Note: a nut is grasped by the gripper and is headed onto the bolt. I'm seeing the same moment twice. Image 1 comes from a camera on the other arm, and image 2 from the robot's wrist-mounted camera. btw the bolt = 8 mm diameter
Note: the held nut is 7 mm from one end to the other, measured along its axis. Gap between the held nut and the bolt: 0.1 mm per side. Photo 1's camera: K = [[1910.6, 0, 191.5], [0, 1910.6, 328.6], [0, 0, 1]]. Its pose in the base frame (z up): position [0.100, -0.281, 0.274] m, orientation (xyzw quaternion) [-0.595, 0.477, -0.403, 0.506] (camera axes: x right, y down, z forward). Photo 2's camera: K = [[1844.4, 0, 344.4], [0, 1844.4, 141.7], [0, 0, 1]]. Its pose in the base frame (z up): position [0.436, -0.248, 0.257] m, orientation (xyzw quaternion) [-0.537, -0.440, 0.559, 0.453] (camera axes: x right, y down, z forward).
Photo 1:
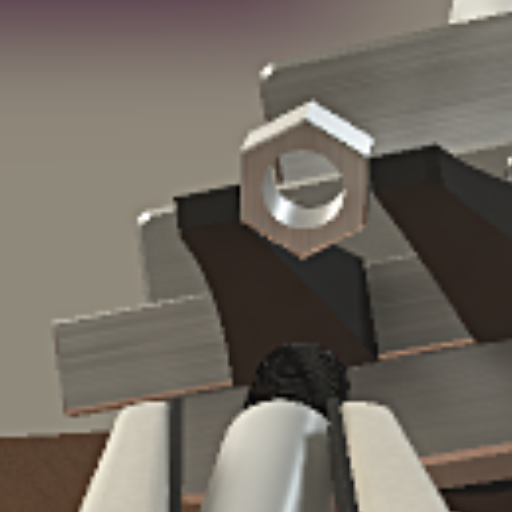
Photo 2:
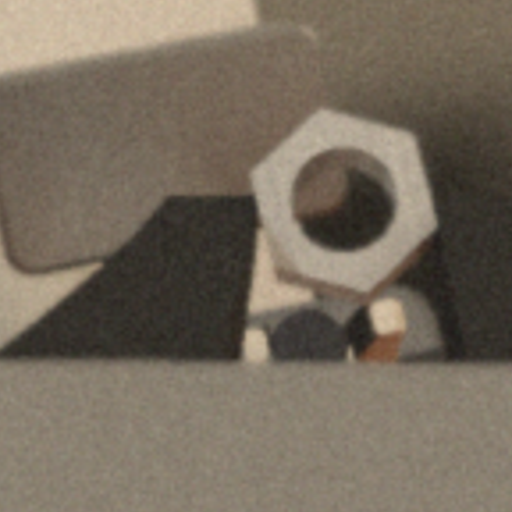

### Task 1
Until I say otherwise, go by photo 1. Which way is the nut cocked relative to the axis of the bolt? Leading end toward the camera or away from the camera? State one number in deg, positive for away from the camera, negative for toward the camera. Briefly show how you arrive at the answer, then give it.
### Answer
Leading end at [303, 189]
10 mm back along its center line: [313, 161]
If it were straight, that would be at [313, 161]
The difference has a component of 0.1 px toward the camera
At about 9.1 px/mm, that's 0.1 / 9.1 = 0.0 mm
Its back end leans asin(0.0 / 10) = 0° that way
Final answer: 0
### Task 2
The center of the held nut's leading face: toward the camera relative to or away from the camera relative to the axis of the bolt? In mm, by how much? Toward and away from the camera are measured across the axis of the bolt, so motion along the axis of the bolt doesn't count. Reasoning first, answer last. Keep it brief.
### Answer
Leading end at [303, 189], bolt at [301, 385]
Gap along the axis ≈ 41.8 mm
Pushed straight on, it lands at [248, 343]
Its miss has a component of 23.9 px toward the camera
Scale that way ≈ 11.36 px/mm
Offset = 23.9 / 11.36 = 2.1 mm
Final answer: Toward, 2.1 mm
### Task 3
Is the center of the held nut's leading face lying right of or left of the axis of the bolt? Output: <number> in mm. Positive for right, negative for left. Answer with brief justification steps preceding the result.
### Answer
Leading end at [303, 189], bolt at [301, 385]
Gap along the axis ≈ 41.8 mm
Pushed straight on, it lands at [248, 343]
Its miss has a component of 63.9 px left
Scale that way ≈ 12.4 px/mm
Offset = 63.9 / 12.4 = 5.2 mm
Final answer: -5.2
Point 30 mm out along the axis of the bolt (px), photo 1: [335, 262]
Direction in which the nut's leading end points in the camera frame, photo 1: [-0.16, 0.36, -0.92]
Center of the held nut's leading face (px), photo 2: [344, 218]
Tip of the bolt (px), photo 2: [309, 346]
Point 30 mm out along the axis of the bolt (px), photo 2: [303, 297]
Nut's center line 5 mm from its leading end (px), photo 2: [343, 204]
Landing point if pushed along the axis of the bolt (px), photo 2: [343, 304]
